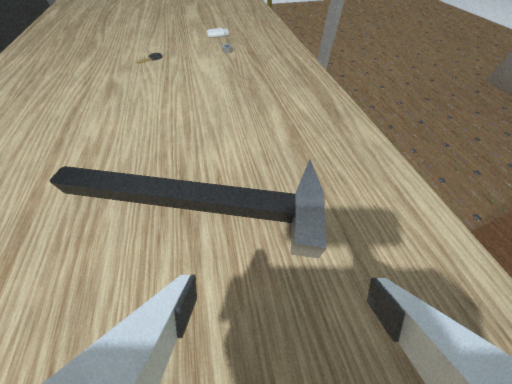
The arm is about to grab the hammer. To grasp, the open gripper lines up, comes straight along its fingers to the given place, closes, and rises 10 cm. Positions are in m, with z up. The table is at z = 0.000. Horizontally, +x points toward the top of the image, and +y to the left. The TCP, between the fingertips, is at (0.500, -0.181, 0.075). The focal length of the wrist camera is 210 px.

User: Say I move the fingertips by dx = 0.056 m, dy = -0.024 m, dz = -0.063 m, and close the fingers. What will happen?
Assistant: It's held firmly, and lifts cleanly.
